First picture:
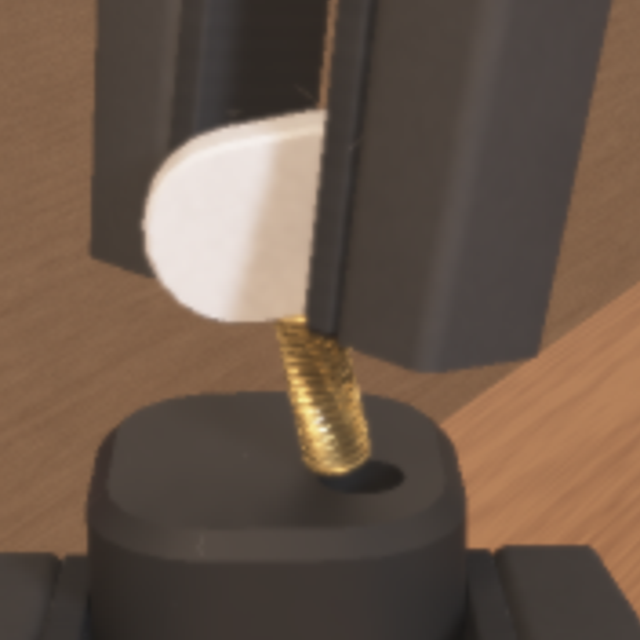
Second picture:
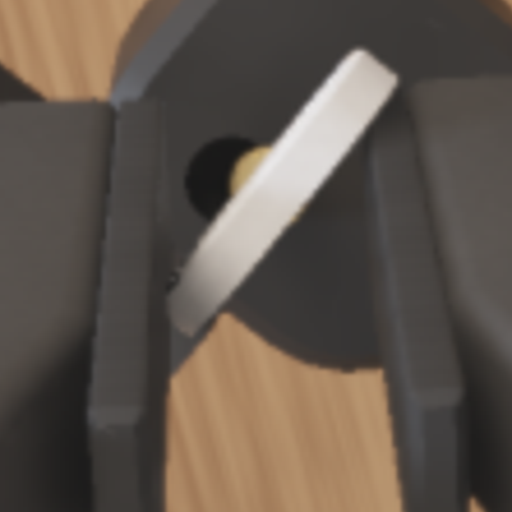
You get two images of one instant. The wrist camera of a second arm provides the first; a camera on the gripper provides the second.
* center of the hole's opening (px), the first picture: [361, 476]
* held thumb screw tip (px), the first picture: [337, 457]
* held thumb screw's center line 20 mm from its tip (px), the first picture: [271, 146]
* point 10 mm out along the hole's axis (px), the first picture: [361, 312]
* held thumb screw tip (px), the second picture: [268, 183]
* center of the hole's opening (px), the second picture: [231, 182]
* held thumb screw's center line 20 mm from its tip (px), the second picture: [276, 192]
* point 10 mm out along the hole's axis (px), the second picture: [233, 234]
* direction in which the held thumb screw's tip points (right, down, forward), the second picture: [-0.02, 0.11, 0.99]
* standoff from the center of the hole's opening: 0.6 mm
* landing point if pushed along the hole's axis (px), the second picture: [268, 181]
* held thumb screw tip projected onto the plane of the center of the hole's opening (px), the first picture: [337, 466]
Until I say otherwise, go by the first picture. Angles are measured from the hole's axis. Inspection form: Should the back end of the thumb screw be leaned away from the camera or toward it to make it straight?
The back end should be leaned 9° away from the camera.
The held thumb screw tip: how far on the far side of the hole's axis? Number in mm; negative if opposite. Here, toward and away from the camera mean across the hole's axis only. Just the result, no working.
1.5
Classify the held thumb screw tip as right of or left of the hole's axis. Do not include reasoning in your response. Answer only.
left
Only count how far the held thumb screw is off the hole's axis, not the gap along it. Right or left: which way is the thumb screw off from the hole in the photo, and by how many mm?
Left, 1.4 mm
